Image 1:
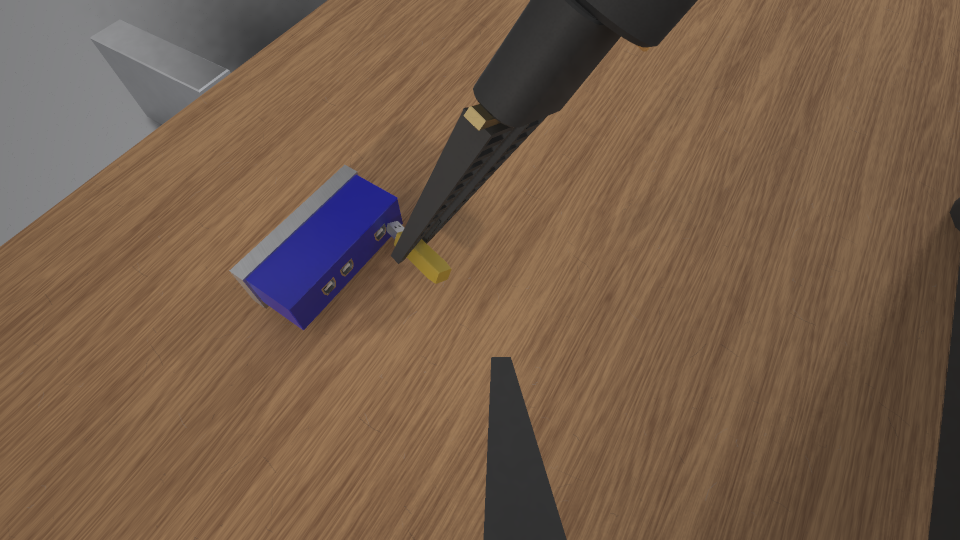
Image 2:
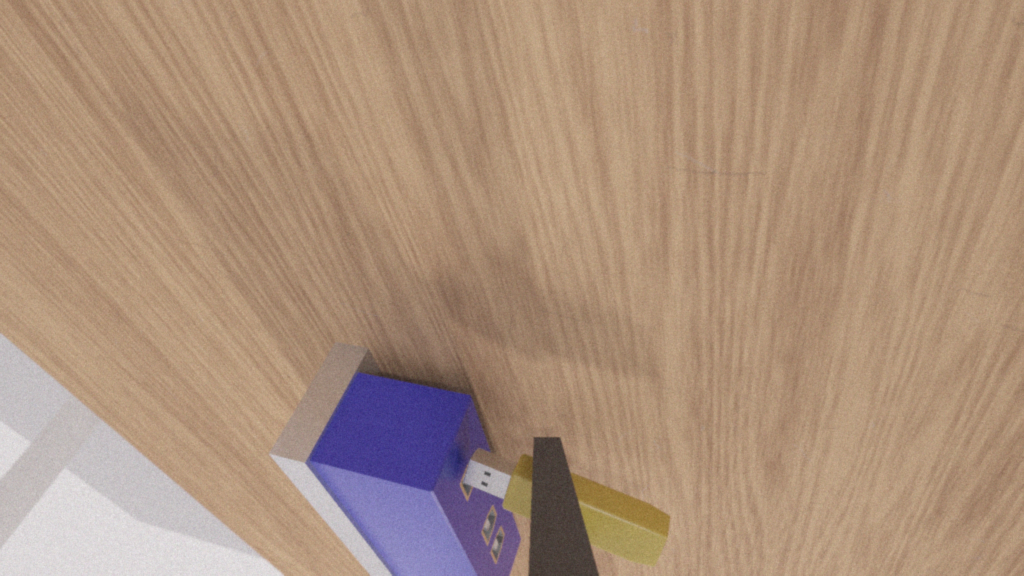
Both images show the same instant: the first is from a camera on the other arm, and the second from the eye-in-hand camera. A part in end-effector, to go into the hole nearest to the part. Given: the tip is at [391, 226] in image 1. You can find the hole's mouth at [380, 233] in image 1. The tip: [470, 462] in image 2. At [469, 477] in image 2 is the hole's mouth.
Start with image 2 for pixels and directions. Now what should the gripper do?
Swing the part's tail end 8.4° up in the image and 11.4° towards the camera, pivoting on its tip. Turn it 28.1° counterclockwise, as seen from its tail end. Move the part 3.7 mm down in the image and 7.5 mm away from the camera. Then guide it straight in.
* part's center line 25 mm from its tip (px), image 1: [414, 248]
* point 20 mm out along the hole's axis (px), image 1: [404, 247]
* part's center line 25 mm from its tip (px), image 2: [557, 498]
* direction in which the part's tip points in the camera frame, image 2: [-0.93, -0.33, 0.17]
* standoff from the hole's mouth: 1.9 mm
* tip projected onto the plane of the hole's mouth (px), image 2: [464, 461]
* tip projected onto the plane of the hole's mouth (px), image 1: [388, 224]

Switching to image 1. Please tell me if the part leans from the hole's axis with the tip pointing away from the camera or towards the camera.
away

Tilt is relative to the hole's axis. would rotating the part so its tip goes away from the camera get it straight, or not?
no
